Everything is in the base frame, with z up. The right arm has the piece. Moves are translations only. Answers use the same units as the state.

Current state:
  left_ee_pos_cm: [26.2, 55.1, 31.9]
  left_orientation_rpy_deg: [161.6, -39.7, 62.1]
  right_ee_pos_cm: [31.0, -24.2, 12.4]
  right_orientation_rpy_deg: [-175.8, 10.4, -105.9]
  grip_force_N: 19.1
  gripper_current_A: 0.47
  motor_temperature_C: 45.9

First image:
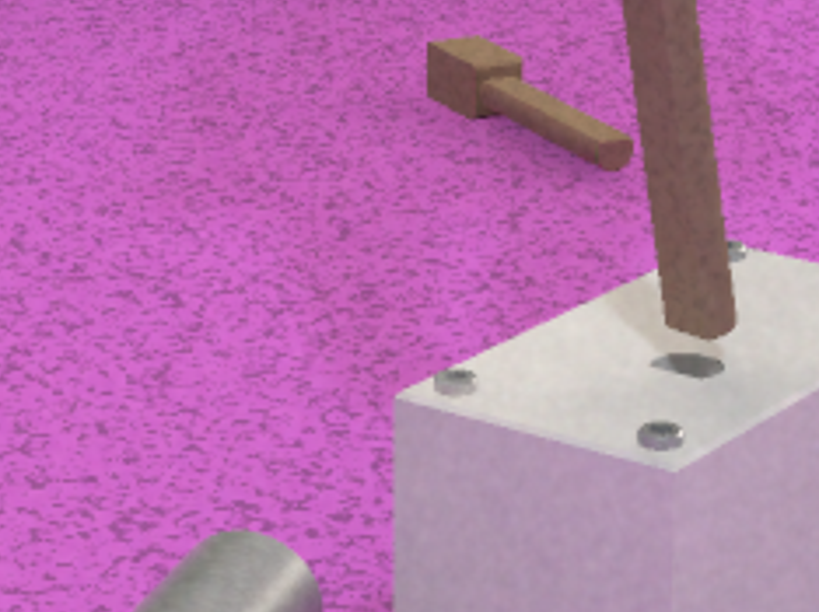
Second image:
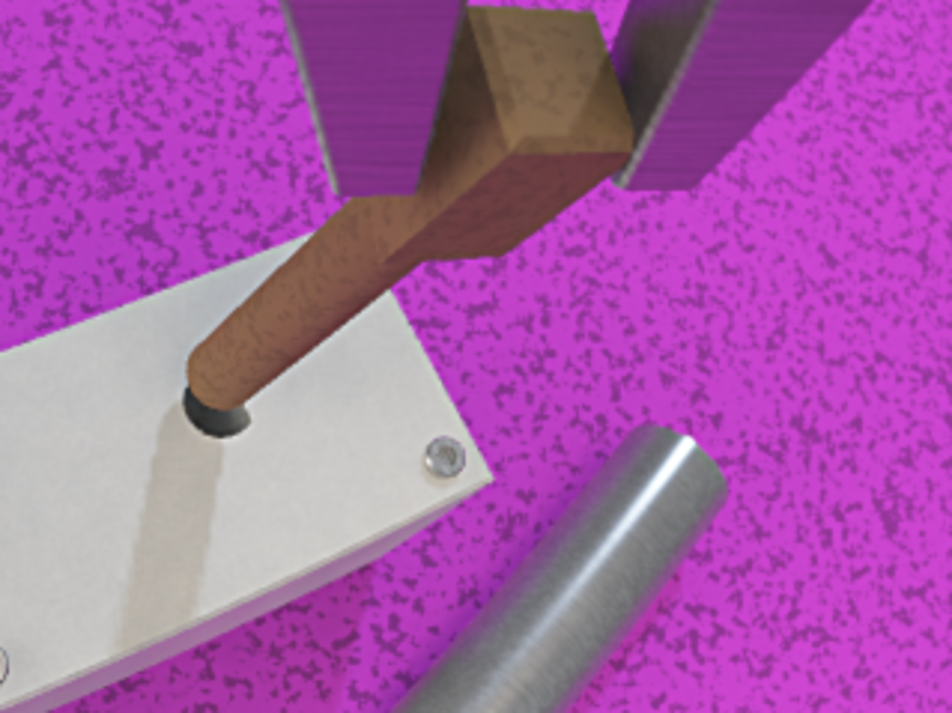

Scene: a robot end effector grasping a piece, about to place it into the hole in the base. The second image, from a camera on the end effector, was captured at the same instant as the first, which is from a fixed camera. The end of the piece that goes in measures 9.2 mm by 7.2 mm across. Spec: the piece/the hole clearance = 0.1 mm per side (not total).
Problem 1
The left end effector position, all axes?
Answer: [26.2, 55.1, 31.9]
